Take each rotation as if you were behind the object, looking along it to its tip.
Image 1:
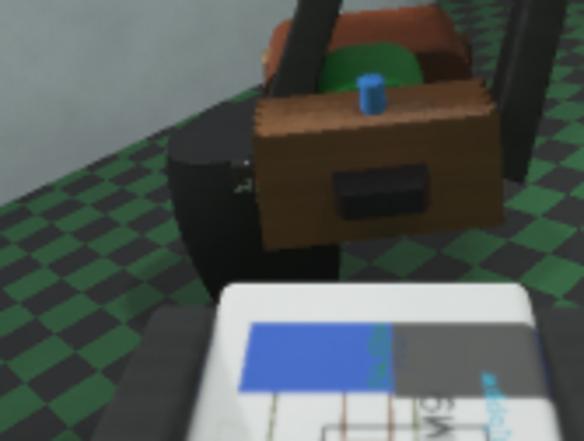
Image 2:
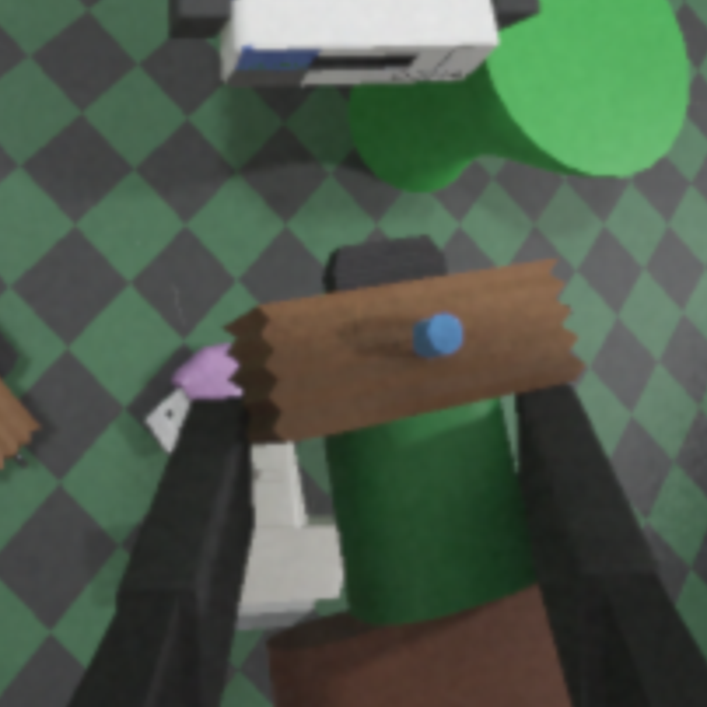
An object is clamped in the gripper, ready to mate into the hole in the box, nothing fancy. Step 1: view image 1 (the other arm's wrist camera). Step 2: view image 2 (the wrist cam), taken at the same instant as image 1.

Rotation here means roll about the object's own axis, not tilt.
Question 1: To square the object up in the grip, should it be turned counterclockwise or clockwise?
Counterclockwise
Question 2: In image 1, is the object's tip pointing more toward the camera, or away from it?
Toward
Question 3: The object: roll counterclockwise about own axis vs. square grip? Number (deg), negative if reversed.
-20
